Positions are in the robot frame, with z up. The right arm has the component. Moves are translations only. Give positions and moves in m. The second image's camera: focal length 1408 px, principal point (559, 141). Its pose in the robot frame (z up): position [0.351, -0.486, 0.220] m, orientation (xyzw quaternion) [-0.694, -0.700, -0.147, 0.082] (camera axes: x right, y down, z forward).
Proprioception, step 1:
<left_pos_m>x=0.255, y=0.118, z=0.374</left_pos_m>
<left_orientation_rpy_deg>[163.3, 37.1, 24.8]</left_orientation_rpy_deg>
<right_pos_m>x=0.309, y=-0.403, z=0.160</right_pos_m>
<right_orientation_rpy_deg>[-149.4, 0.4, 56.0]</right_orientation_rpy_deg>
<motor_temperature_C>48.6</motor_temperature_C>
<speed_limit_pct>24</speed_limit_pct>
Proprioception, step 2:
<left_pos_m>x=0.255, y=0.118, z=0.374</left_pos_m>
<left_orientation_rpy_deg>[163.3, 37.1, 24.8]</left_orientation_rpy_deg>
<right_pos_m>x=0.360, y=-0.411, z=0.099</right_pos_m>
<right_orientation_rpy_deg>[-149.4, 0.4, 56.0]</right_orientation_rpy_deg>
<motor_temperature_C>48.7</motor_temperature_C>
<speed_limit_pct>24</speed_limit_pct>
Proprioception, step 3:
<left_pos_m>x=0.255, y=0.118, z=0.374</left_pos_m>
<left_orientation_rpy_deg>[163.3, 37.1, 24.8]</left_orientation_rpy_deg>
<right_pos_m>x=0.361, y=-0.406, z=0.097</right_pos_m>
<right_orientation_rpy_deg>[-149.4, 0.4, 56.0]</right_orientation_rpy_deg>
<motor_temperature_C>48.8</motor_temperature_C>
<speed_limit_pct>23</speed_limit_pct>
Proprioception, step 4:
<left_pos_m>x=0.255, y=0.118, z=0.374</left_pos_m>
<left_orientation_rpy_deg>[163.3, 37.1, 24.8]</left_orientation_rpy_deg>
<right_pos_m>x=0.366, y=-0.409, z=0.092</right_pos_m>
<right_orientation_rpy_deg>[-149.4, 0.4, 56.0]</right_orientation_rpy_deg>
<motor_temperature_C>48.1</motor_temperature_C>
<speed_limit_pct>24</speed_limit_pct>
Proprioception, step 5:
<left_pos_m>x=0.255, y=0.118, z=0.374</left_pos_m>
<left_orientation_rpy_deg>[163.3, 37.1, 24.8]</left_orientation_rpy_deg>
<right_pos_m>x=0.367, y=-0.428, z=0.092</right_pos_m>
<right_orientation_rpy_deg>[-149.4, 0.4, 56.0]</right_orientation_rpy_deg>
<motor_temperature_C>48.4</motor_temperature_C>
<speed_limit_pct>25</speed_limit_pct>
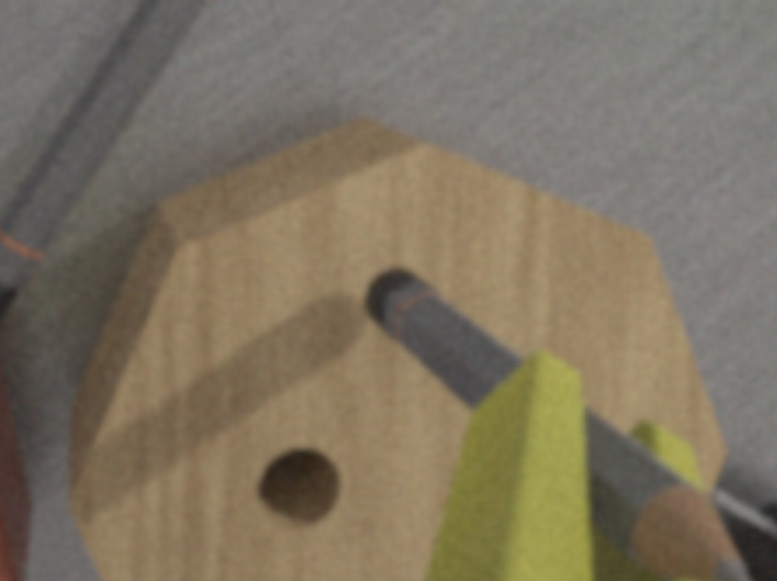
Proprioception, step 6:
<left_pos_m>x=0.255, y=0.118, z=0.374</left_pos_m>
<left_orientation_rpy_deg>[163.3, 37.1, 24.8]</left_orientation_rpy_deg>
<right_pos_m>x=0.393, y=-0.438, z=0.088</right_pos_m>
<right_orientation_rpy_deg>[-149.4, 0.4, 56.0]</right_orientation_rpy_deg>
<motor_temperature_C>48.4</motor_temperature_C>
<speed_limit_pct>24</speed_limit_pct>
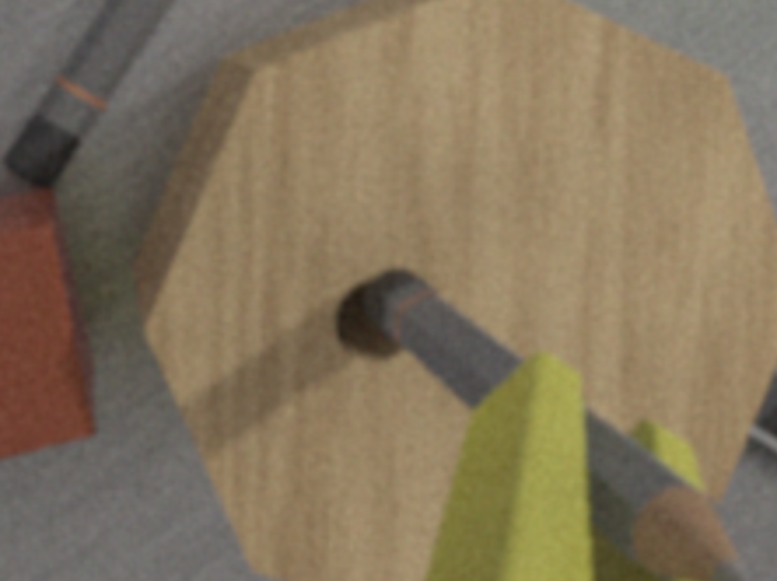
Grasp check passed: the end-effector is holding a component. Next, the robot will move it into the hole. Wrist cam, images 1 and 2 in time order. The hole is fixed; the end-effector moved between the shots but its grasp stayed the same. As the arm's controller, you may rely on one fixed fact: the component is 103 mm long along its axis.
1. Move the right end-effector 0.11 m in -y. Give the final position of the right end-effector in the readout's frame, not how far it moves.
x=0.393, y=-0.548, z=0.088
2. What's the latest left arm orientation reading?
[163.3, 37.1, 24.8]
